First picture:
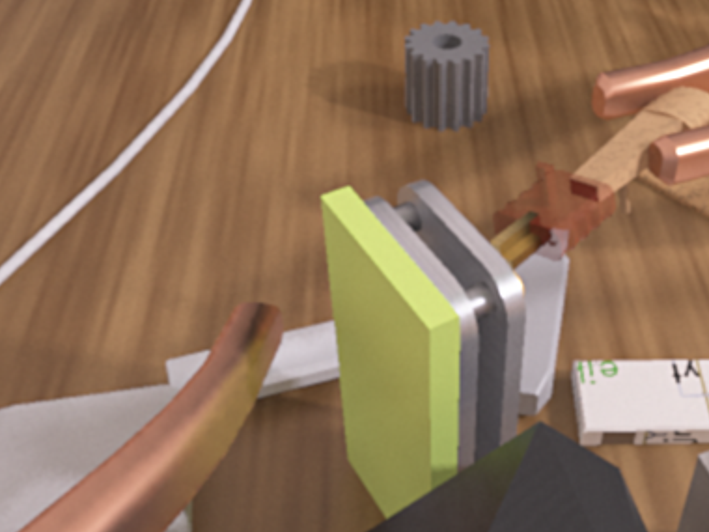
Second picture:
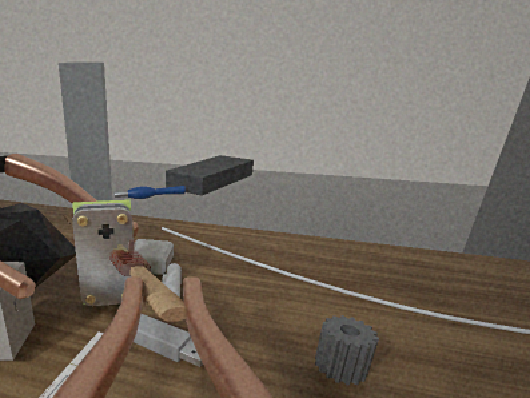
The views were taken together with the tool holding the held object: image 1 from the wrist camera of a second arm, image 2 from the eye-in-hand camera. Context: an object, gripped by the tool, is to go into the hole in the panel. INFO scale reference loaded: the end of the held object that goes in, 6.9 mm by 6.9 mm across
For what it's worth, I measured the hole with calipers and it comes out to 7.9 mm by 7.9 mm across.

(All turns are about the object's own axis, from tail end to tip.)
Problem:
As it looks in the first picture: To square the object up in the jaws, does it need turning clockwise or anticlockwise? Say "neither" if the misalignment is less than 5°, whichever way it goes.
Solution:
clockwise

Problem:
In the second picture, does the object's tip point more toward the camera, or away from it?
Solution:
away

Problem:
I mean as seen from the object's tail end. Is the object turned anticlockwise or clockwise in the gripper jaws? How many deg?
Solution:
clockwise, 12°

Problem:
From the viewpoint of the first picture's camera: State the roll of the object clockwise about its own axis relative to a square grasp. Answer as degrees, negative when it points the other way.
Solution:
-12
